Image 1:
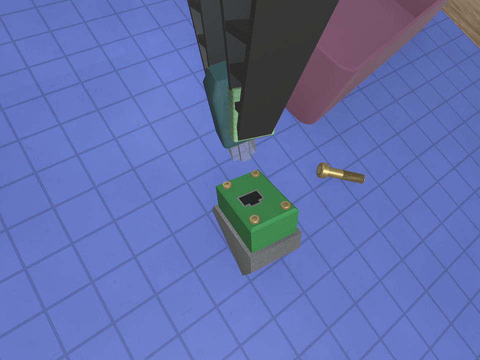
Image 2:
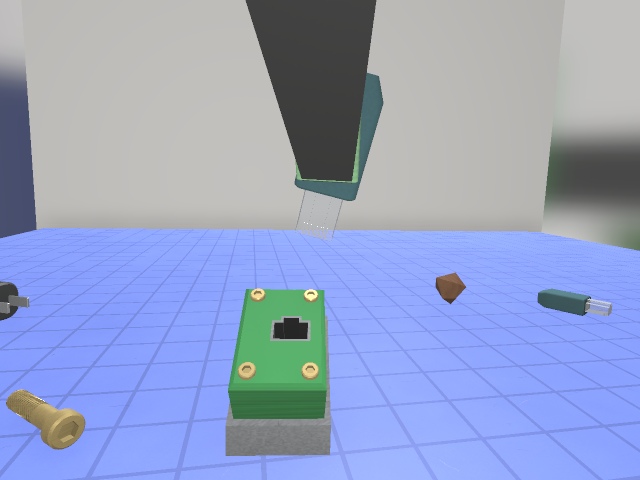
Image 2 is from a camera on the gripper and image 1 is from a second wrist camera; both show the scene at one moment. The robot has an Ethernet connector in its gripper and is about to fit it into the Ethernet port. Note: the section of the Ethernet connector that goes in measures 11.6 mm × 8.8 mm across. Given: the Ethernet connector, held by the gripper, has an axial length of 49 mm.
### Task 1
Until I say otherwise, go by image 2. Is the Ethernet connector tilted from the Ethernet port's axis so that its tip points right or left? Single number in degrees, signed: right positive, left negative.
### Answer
-12
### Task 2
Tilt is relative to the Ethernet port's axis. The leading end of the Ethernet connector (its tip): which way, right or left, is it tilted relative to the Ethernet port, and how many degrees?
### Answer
Left, 12°
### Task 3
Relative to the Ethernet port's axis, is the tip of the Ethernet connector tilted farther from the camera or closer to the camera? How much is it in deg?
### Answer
15° closer
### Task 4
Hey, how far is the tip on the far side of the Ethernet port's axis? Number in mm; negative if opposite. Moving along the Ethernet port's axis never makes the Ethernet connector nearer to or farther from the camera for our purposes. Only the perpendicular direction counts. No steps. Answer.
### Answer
6.4
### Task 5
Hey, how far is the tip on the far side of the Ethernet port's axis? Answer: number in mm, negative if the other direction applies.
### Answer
6.4
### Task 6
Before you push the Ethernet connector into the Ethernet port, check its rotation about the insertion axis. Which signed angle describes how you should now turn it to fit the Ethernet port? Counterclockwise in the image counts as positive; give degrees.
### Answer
+8°
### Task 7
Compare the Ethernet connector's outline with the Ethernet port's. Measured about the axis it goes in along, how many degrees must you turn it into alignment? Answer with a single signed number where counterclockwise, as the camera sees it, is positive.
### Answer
+8 degrees
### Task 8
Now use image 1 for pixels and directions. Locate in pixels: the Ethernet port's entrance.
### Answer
(250, 197)
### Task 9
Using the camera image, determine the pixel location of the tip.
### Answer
(242, 152)
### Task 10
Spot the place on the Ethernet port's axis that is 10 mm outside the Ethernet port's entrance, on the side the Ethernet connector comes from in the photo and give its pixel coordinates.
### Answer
(250, 185)
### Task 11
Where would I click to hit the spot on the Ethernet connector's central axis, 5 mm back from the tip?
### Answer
(241, 146)
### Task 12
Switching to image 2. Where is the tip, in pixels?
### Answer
(314, 233)
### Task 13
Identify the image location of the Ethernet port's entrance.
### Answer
(290, 330)
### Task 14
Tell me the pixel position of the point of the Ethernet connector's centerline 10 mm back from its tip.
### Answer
(321, 204)
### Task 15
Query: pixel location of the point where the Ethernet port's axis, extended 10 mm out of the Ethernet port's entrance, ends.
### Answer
(290, 312)
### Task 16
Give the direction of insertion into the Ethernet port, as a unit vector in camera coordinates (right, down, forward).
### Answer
[-0.06, 0.77, 0.63]
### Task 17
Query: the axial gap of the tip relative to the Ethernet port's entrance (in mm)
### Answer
40.0
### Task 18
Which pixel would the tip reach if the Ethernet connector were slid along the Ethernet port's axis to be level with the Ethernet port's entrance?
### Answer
(310, 316)
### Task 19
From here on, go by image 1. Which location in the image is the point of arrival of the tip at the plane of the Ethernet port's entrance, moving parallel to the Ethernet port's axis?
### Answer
(245, 209)
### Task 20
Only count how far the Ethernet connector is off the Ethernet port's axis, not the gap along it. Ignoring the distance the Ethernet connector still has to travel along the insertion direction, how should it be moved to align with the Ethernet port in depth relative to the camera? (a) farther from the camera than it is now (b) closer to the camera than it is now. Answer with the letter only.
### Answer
a
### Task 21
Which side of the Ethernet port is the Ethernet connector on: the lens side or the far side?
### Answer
the lens side
